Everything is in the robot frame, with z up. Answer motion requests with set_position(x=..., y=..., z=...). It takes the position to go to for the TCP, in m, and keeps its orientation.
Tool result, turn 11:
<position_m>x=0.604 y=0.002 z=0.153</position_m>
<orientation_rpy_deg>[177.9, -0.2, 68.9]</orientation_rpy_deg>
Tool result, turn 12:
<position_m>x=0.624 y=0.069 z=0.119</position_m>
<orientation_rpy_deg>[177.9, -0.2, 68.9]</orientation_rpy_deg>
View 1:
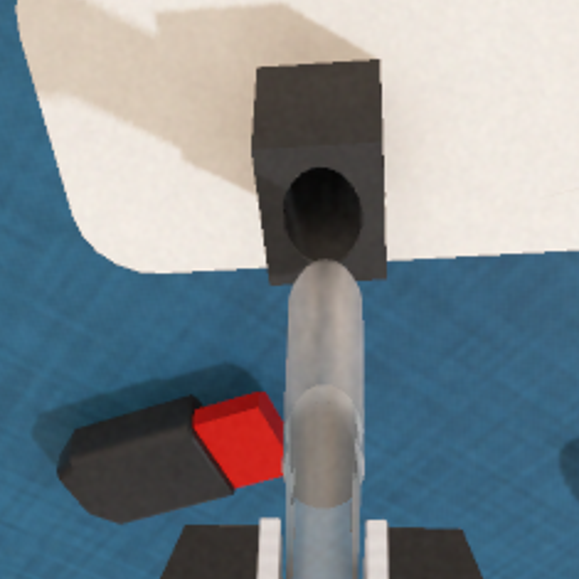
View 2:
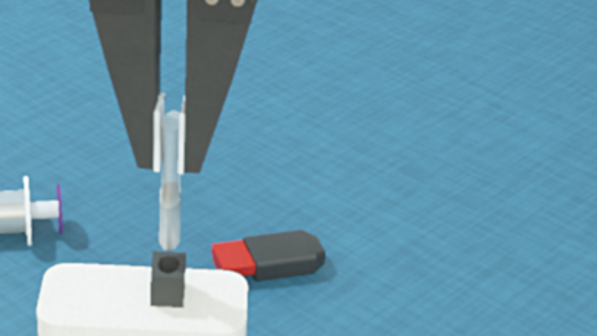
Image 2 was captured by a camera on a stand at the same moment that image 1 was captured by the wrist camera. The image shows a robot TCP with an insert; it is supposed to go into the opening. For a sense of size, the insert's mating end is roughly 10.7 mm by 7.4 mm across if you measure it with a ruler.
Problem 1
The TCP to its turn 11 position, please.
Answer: set_position(x=0.604, y=0.002, z=0.153)
